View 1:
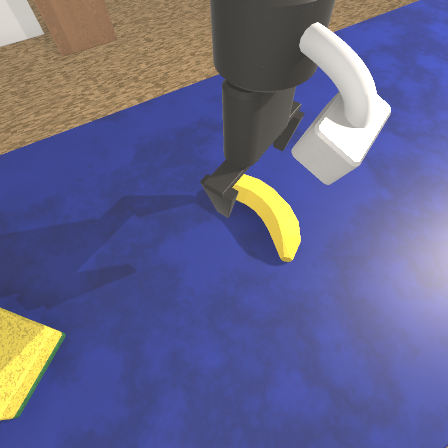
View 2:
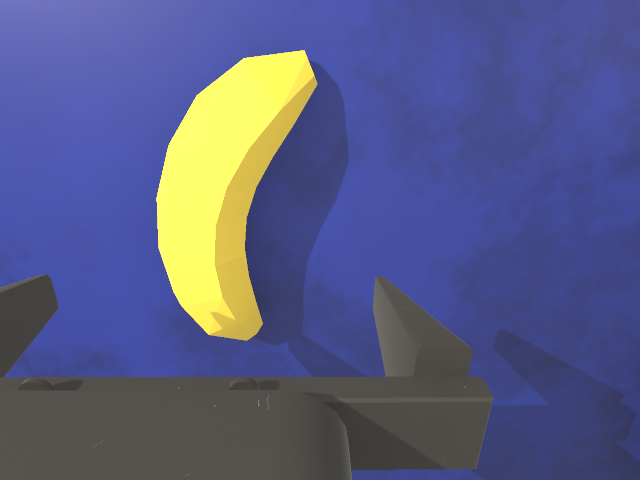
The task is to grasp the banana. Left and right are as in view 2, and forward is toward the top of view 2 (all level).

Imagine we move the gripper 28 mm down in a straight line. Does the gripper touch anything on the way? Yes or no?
No
